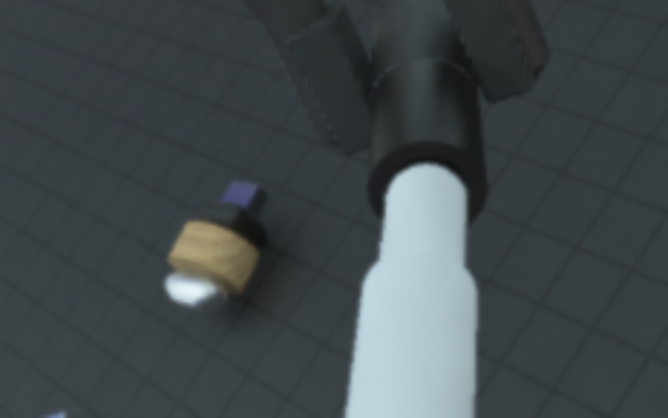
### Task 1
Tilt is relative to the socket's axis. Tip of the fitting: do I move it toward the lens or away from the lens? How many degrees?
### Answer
Toward the lens, 2°
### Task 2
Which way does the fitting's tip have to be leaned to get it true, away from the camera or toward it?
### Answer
Toward
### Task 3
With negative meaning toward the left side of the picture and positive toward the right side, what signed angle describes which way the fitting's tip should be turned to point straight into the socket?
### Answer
-3°
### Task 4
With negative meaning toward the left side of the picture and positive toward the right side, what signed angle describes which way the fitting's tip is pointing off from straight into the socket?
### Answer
+3°
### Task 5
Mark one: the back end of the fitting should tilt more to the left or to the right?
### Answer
right
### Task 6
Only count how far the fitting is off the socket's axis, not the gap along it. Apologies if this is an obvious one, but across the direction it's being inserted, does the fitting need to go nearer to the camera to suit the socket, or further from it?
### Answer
further
